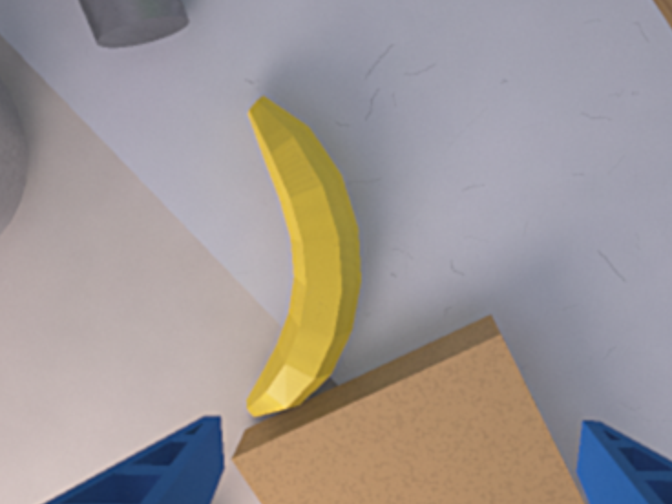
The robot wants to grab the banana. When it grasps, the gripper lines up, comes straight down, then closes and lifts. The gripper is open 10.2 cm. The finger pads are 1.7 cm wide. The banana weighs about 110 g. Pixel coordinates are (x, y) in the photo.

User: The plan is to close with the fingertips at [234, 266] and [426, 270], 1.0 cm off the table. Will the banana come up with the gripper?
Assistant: Yes.
